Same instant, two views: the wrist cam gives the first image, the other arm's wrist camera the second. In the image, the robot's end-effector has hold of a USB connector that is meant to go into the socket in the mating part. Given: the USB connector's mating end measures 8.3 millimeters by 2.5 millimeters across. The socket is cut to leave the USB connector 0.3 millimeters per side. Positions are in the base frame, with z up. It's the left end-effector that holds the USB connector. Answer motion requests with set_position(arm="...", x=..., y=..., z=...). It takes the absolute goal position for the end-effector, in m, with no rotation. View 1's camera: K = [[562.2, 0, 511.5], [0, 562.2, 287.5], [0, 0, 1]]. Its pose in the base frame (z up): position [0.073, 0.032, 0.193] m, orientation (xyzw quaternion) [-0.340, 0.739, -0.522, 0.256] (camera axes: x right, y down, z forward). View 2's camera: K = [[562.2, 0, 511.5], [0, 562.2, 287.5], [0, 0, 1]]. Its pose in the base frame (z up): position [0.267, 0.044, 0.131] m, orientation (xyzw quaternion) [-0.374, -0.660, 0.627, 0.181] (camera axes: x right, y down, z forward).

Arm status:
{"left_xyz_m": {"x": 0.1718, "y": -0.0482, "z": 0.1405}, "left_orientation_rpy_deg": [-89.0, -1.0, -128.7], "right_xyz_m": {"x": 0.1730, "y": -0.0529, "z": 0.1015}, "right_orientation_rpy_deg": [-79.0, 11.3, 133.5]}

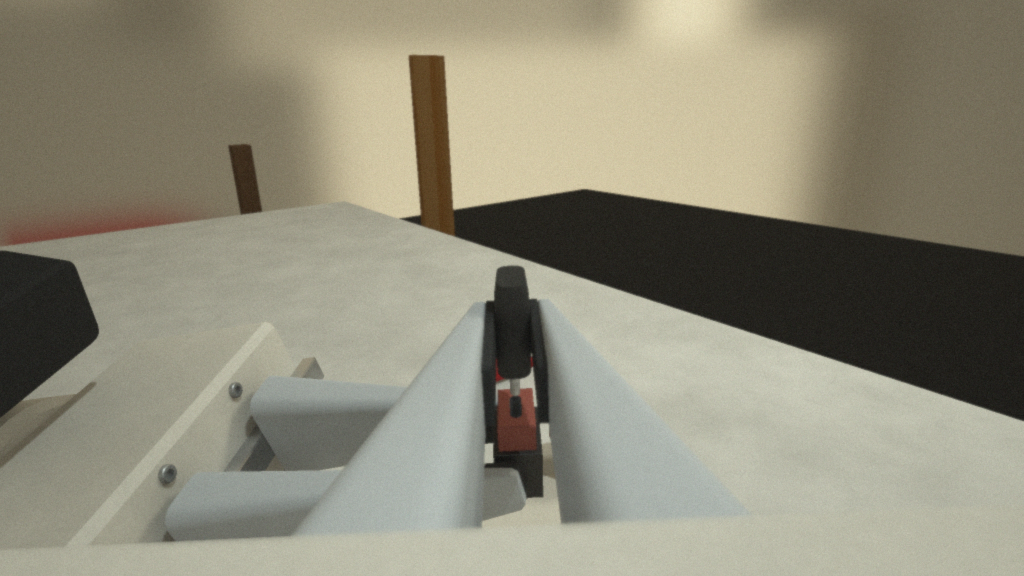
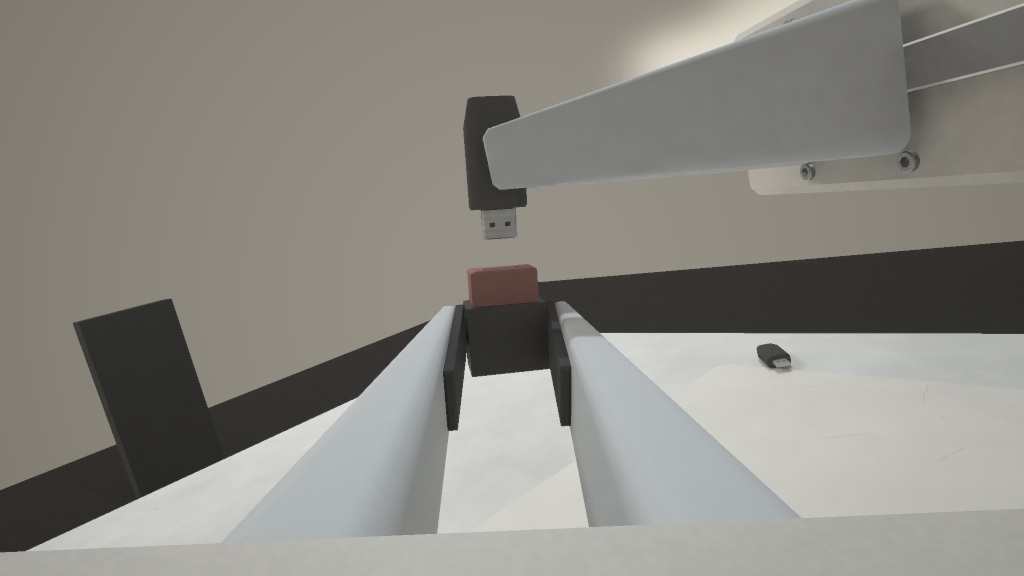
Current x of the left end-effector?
0.1718
